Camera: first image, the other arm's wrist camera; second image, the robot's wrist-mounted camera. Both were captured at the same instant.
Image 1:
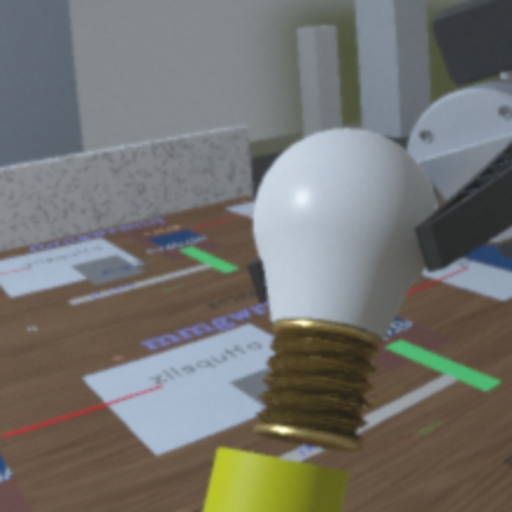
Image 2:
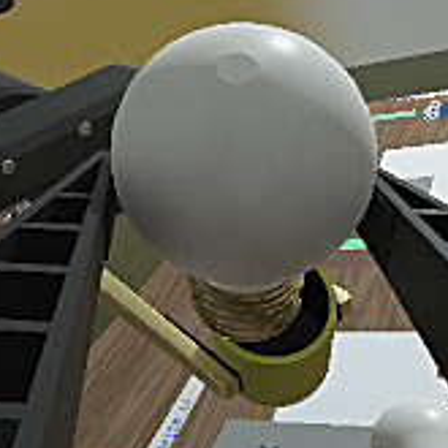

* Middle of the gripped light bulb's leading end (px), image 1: (307, 442)

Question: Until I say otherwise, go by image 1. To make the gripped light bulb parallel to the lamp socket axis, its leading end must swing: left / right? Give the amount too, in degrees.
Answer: Left, 1°
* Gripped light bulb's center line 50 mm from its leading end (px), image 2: (240, 168)
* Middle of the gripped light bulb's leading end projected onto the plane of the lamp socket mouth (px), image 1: (302, 464)
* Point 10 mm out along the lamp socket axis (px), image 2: (269, 280)
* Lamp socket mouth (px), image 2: (269, 299)
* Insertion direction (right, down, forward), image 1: [-0.20, 0.87, -0.45]

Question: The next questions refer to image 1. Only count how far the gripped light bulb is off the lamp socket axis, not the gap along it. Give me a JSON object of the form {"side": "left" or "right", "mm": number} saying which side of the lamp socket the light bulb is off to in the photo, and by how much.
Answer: {"side": "right", "mm": 4}
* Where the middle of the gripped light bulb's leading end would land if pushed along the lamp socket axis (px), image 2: (245, 299)
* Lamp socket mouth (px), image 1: (283, 461)
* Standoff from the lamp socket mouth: 5 mm
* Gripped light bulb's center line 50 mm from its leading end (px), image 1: (343, 238)
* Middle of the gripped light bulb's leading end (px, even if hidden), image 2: (245, 290)

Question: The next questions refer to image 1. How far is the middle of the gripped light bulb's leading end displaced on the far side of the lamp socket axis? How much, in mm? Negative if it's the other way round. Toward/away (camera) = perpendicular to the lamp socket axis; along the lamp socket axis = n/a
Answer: -3

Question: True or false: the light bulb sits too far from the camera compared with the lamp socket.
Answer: False
